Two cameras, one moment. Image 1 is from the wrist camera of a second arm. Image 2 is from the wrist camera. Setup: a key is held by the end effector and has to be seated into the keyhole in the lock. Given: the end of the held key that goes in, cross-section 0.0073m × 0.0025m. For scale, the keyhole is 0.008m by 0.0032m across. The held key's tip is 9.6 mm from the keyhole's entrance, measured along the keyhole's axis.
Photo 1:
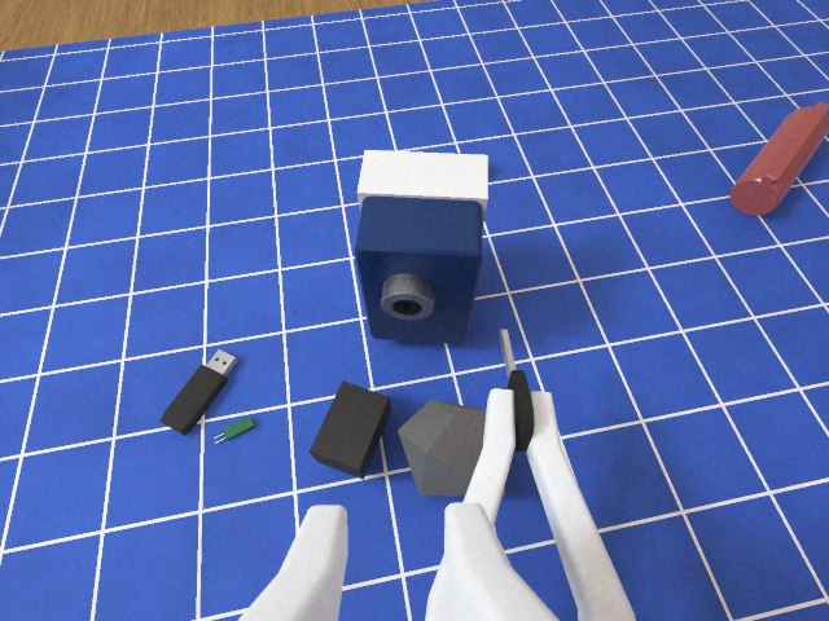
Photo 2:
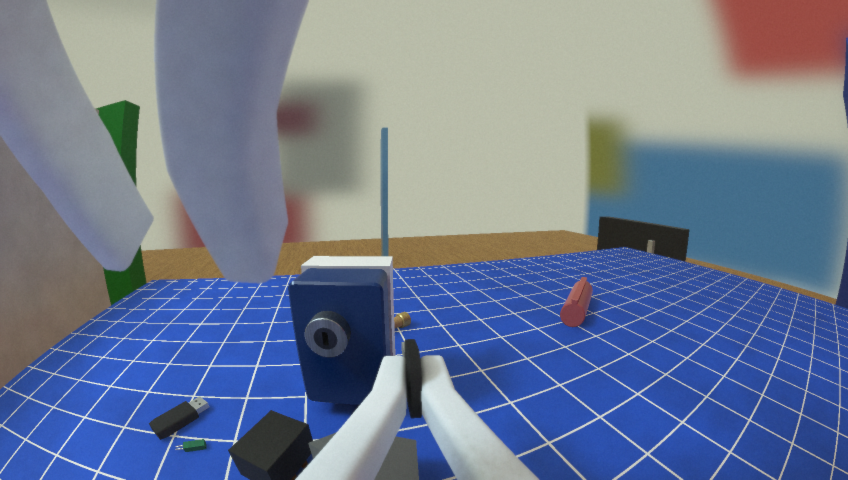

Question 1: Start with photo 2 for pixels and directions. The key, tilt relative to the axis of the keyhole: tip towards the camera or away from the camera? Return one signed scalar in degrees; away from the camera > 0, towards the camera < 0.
14.7

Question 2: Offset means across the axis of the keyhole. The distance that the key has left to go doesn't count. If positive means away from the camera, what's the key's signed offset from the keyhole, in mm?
-14.7 mm

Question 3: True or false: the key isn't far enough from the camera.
True

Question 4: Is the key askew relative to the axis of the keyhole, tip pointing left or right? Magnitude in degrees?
Left, 1.1 deg

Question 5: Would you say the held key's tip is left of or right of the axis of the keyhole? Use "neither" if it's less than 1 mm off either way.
Right

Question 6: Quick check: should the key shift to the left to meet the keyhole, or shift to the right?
It should shift to the left.
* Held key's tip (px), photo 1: [502, 330]
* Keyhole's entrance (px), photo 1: [407, 307]
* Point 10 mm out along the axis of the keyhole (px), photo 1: [405, 327]
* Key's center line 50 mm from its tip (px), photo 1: [523, 433]
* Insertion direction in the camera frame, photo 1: [0.07, -0.86, 0.51]
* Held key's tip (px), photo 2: [404, 347]
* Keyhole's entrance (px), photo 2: [325, 338]
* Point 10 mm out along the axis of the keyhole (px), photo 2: [320, 347]
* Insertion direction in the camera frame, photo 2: [-0.04, -0.17, 0.98]
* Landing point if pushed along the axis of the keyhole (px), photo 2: [404, 338]
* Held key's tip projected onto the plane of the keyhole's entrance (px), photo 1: [501, 311]

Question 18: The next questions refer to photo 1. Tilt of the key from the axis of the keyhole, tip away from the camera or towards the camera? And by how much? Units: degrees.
Away, 13.4 deg

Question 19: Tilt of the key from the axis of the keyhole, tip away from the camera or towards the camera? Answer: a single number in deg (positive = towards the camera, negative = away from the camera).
-13.4
